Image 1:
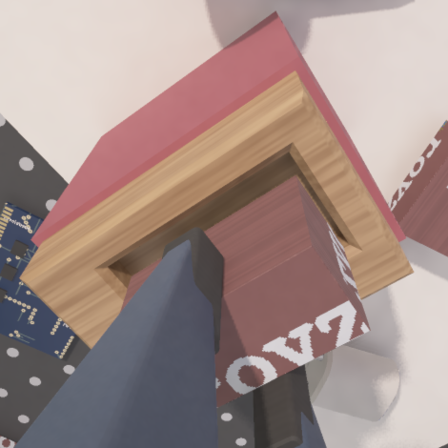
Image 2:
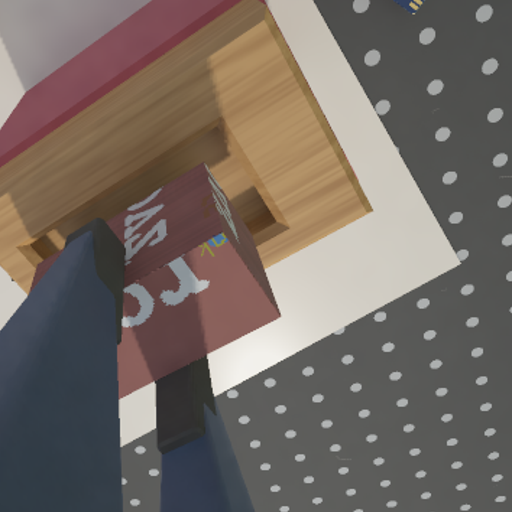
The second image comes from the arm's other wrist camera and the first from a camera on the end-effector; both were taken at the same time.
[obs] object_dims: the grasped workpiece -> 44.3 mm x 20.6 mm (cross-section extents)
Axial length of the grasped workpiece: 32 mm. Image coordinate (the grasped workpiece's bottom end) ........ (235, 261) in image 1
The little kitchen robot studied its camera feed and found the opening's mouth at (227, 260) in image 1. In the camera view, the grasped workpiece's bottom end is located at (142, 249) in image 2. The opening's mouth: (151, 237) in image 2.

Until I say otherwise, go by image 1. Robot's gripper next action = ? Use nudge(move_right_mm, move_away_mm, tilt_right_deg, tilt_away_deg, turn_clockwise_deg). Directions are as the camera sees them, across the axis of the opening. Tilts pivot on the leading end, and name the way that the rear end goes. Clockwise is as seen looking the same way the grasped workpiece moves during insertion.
nudge(-2.0, 1.4, 0, 0, 0)
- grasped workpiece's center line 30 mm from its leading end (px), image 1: (234, 342)
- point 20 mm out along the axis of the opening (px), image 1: (225, 308)
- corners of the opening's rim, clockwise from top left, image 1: (105, 271), (289, 154), (351, 248), (175, 347)
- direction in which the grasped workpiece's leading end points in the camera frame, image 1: [0.00, -0.50, 0.87]
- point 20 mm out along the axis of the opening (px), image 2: (153, 284)
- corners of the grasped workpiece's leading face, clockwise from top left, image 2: (37, 263), (203, 161), (251, 233), (91, 323)
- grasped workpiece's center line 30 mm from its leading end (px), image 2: (144, 329)
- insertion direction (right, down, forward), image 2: [0.00, -0.50, 0.87]
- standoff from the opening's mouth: 3 mm
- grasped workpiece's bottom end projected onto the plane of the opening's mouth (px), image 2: (142, 242)
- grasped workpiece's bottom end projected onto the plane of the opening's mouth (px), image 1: (235, 255)
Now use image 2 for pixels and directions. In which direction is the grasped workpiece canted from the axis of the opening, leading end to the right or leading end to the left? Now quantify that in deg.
0°
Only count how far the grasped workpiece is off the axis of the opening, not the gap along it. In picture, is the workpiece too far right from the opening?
No
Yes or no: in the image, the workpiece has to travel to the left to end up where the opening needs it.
No
